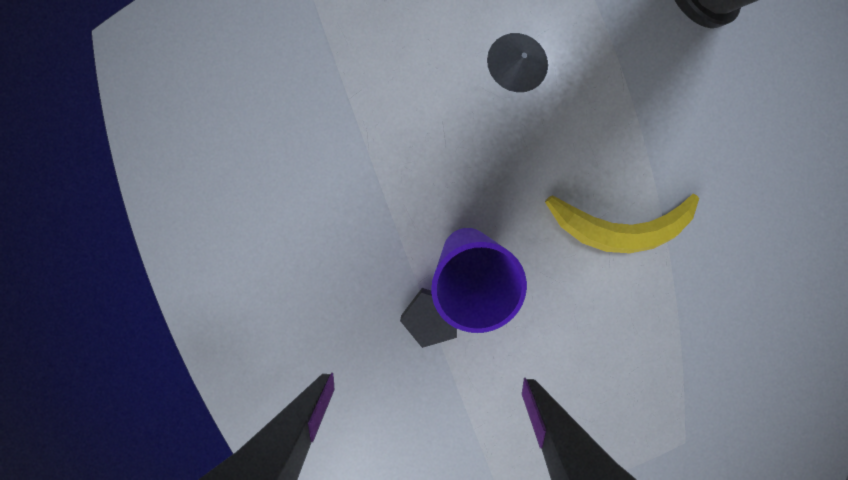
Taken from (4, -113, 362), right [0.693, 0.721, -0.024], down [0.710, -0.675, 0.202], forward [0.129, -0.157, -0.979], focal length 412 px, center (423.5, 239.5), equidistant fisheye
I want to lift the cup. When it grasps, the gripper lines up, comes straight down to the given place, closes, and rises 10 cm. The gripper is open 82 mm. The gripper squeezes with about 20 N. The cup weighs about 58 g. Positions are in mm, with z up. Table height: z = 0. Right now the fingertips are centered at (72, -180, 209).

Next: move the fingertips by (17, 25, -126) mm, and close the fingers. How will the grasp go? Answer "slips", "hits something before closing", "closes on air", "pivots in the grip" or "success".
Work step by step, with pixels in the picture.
Open fingertips: (415, 283) and (528, 285)
Their height above the table: 83 mm
Way in: clear.
The fingers overlap it by 23 mm from their tips.
Width at the pads: 62 mm
Once gripped, the pads press on it about 10° from head-on.
Weight: about 58 g
Center of mass: (472, 267), 5 mm horizontally from the middle of where it's gripped
The pads can hold that.
Answer: success

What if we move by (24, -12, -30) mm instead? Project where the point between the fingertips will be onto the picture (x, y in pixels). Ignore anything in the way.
(444, 396)
